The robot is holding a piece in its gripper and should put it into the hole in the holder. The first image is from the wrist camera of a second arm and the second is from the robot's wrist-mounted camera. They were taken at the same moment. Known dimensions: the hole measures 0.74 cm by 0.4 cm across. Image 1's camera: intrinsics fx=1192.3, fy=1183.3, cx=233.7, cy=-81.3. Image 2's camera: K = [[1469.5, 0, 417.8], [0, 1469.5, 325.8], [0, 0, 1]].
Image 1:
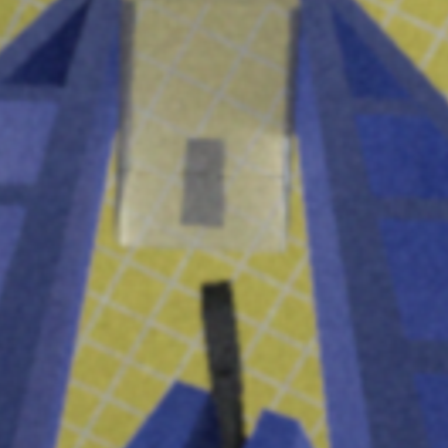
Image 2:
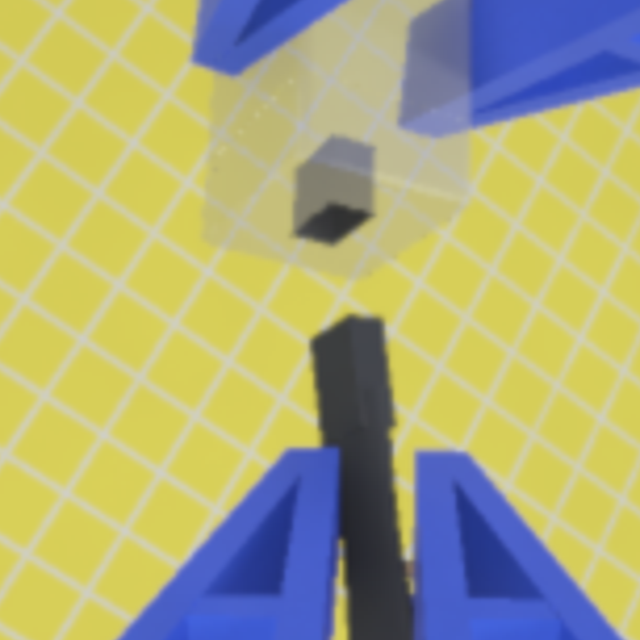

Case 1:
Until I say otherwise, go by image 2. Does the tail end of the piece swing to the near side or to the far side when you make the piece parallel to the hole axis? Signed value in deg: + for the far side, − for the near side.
-3.9
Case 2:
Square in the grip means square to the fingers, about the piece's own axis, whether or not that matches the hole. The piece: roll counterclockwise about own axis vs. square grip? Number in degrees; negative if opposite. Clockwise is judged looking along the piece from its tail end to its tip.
-30.7
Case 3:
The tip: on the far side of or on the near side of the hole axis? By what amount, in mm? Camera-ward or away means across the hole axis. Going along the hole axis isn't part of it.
far side, 0.9 mm
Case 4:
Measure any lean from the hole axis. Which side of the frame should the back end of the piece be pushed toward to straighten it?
Left
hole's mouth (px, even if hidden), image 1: (203, 211)
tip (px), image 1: (216, 294)
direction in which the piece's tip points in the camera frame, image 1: [-0.12, -0.98, -0.13]
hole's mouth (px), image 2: (332, 225)
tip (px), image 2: (345, 327)
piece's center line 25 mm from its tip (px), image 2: (380, 626)
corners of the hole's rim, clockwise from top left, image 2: (292, 235), (331, 203), (373, 214), (332, 245)
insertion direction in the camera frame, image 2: [0.02, -0.93, 0.36]
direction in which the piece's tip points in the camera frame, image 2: [-0.12, -0.95, 0.29]
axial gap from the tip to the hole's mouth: 9.0 mm
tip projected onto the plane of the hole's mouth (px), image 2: (349, 230)
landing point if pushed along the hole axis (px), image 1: (220, 211)
